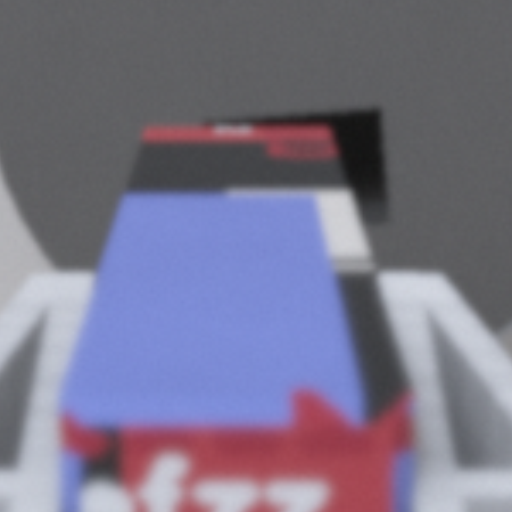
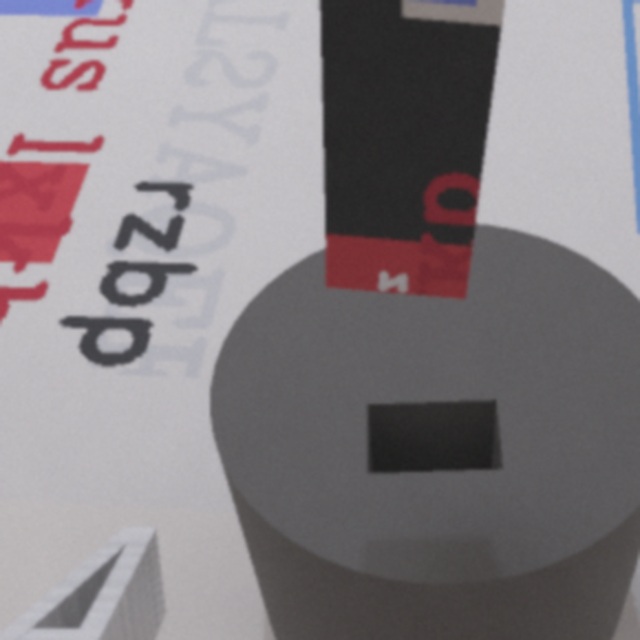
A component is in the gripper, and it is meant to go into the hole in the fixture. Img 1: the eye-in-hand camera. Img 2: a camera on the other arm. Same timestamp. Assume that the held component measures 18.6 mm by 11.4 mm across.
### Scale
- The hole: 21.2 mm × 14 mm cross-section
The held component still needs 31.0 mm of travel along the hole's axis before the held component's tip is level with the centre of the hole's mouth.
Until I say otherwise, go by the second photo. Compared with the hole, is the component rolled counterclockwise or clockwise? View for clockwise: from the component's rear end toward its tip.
clockwise
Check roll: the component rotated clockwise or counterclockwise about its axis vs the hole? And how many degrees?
clockwise, 5 degrees
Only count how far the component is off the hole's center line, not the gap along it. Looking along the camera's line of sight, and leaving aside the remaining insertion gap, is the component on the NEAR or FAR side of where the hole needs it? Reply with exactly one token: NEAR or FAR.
FAR
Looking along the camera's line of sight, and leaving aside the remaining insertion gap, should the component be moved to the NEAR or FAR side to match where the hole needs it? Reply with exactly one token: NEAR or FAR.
NEAR
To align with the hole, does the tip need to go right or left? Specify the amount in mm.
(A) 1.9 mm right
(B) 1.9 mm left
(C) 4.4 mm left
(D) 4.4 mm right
D
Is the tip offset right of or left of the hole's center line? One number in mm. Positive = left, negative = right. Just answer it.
4.4
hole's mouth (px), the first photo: (296, 173)
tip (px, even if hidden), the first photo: (237, 180)
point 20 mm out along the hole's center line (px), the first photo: (288, 203)
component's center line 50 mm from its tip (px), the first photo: (237, 285)
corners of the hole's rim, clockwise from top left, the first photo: (203, 121), (381, 107), (390, 223), (214, 237)
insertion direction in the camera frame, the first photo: [0.08, -0.20, 0.98]
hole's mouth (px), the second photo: (433, 436)
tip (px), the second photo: (398, 270)
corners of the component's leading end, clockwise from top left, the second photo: (343, 242), (459, 252), (456, 298), (336, 288)
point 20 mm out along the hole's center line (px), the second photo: (432, 349)
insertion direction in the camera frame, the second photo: [0.03, 0.55, 0.83]
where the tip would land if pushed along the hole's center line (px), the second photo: (405, 413)
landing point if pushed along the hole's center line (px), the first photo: (256, 136)
